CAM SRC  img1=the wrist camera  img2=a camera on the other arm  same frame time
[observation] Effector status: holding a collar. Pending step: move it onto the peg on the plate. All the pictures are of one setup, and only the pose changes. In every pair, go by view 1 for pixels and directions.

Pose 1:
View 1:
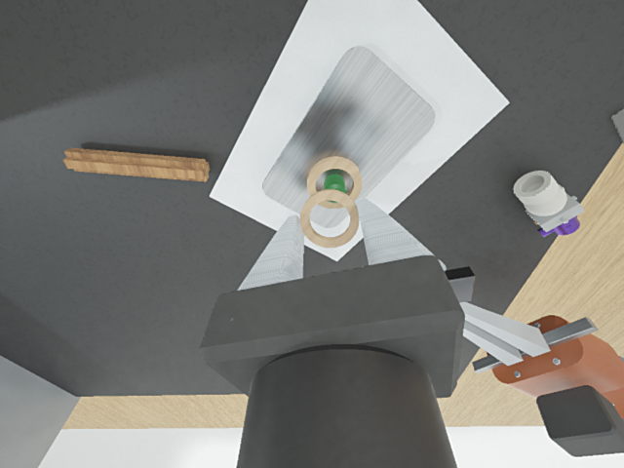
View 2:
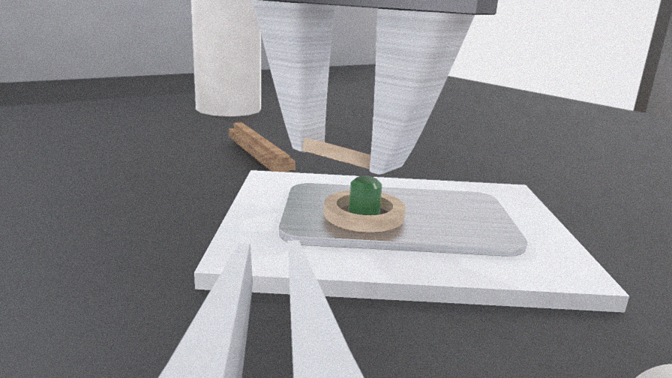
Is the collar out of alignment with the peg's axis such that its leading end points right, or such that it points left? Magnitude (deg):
4° right
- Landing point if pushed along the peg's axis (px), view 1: x=329, y=209
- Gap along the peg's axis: 9.3 mm

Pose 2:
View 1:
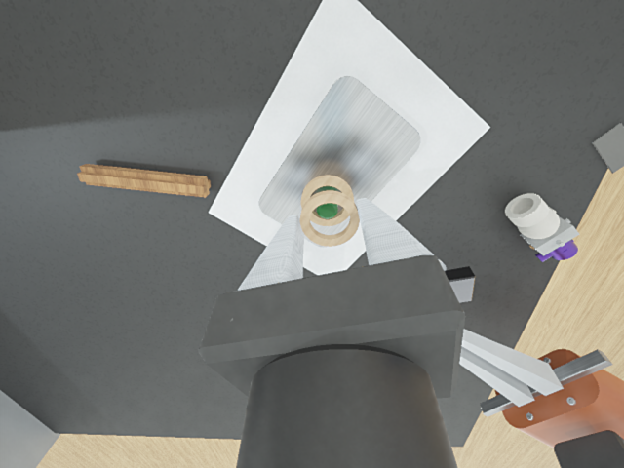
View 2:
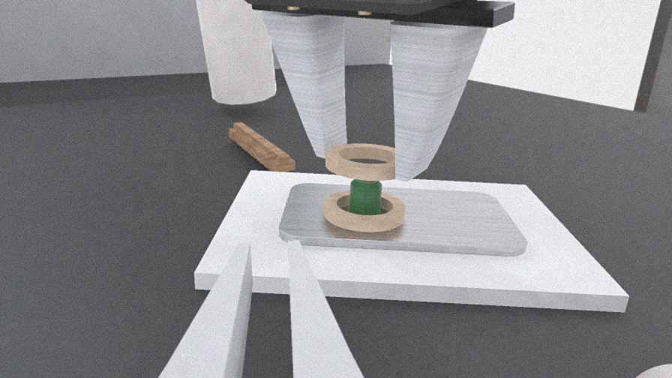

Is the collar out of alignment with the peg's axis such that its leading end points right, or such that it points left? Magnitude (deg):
0°
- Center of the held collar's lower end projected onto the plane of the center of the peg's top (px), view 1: x=329, y=212
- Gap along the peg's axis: 6.8 mm

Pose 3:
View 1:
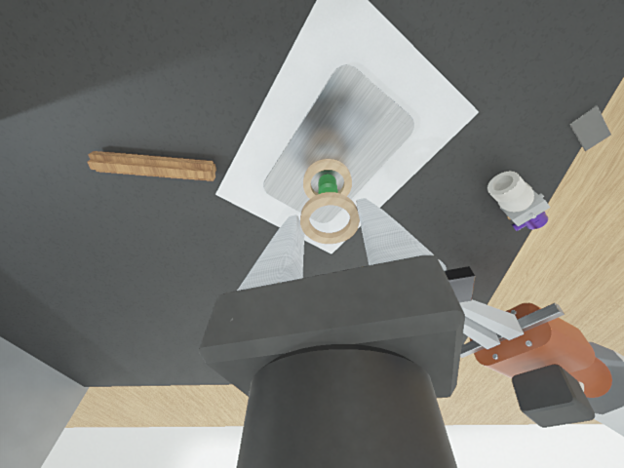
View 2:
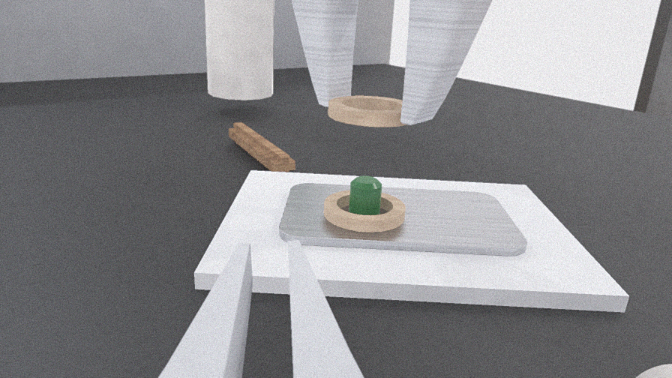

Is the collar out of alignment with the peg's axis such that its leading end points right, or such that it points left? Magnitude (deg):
0°
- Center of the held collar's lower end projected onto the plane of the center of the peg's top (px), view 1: x=328, y=193
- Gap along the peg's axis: 29.5 mm
